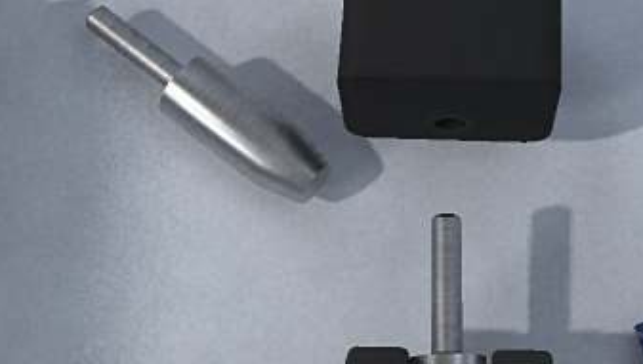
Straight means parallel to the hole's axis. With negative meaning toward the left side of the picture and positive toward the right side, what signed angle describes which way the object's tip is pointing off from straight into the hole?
-3°
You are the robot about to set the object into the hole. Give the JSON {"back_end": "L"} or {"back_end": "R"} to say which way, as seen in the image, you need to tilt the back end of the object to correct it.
{"back_end": "L"}
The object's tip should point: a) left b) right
b
